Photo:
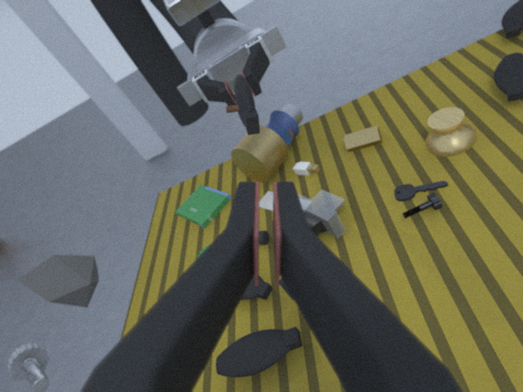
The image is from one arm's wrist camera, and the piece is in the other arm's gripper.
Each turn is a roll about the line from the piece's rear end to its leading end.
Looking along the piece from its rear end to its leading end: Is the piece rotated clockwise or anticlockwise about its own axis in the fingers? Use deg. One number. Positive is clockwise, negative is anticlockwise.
-23.8

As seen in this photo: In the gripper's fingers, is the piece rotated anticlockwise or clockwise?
clockwise

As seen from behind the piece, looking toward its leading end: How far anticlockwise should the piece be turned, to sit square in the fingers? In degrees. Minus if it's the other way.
-23.8
